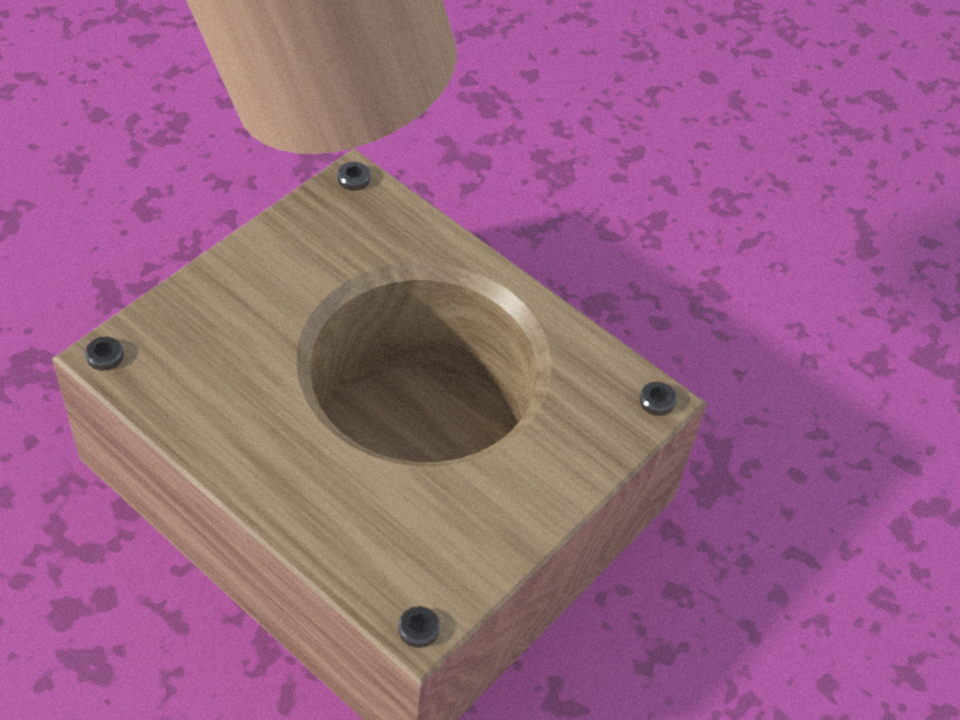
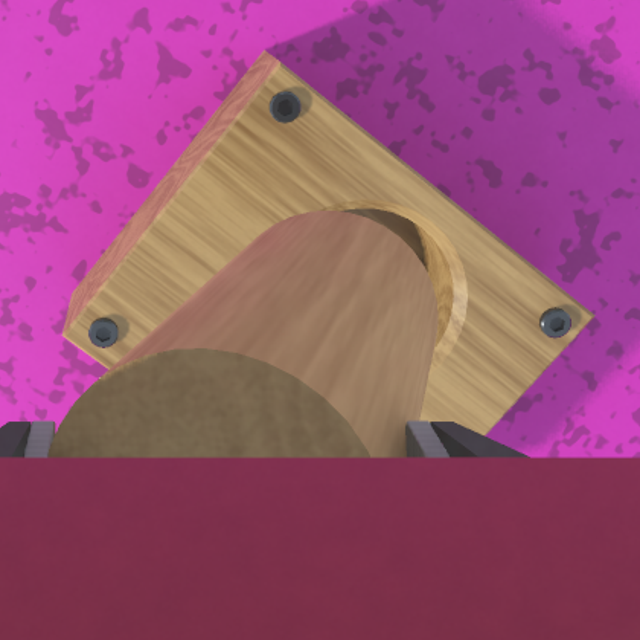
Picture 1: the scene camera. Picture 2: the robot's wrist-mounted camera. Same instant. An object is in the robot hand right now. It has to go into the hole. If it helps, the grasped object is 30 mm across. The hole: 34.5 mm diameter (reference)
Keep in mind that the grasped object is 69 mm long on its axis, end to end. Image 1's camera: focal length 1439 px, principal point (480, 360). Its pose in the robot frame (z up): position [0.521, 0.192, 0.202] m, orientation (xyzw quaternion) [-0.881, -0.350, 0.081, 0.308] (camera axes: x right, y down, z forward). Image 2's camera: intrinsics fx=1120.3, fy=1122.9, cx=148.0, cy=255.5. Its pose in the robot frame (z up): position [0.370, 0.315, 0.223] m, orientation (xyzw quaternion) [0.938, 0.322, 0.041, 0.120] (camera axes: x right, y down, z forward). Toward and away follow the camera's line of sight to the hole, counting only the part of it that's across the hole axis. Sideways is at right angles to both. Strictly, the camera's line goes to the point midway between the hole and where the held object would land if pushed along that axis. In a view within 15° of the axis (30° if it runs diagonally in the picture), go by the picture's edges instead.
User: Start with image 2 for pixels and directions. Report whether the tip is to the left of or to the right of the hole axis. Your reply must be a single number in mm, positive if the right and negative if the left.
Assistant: -5.4
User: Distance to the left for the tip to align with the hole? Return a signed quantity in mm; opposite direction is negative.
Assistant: -5.4
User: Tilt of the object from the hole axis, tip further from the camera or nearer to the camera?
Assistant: Further
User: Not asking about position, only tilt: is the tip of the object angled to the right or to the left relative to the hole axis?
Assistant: Right
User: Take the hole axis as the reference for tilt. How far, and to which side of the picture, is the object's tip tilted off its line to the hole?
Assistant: 13.4° to the right
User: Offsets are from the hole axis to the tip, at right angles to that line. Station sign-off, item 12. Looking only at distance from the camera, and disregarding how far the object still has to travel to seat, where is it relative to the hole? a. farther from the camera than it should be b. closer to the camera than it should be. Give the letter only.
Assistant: b
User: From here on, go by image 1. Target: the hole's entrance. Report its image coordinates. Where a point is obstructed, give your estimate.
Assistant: (424, 358)
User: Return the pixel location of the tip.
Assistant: (346, 75)
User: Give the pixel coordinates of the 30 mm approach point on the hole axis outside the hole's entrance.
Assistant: (434, 224)
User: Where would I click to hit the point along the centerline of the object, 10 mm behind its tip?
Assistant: (323, 13)
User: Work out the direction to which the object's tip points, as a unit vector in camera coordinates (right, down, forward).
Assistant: [0.22, 0.64, 0.74]
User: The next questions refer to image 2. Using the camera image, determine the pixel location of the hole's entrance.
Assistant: (361, 303)
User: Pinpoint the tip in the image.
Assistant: (329, 315)
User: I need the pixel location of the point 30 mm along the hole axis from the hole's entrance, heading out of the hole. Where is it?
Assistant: (397, 359)
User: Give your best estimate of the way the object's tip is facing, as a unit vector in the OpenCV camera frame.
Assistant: [0.30, -0.20, 0.93]
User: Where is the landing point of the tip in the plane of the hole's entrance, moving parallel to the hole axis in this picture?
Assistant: (290, 240)
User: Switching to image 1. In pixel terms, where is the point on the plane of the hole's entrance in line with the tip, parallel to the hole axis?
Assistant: (346, 290)
